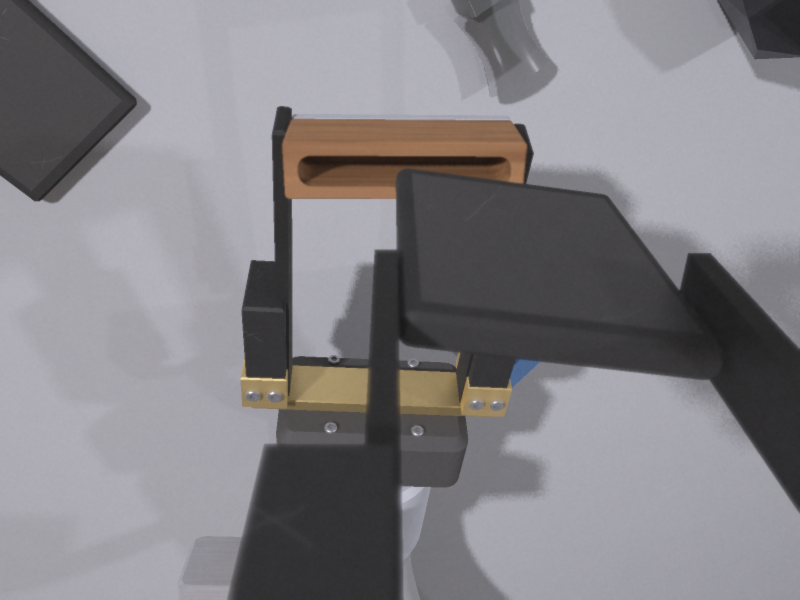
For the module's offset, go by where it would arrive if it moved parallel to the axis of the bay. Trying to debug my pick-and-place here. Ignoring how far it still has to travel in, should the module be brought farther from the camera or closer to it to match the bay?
Closer
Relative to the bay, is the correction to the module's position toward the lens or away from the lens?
Toward the lens
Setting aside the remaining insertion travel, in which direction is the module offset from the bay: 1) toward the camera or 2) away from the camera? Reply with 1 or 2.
2
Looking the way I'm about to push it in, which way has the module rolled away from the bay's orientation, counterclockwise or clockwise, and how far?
Clockwise, 7°.
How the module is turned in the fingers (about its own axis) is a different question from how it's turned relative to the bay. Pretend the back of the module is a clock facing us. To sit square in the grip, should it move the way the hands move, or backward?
It should move backward, 7°.
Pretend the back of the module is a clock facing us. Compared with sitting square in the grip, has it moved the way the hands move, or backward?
It has moved the way the hands move, 7°.
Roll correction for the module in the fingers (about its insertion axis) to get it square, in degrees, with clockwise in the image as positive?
-7°
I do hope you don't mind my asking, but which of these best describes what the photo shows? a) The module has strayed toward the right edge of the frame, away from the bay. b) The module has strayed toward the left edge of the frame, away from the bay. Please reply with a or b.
a
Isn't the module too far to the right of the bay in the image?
Yes
